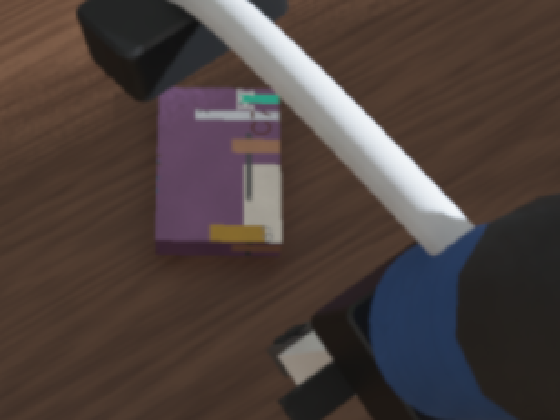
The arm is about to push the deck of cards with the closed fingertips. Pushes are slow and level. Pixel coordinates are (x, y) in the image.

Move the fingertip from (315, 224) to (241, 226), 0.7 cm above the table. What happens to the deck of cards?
It slides, and turns clockwise by about 25° (seen from above).
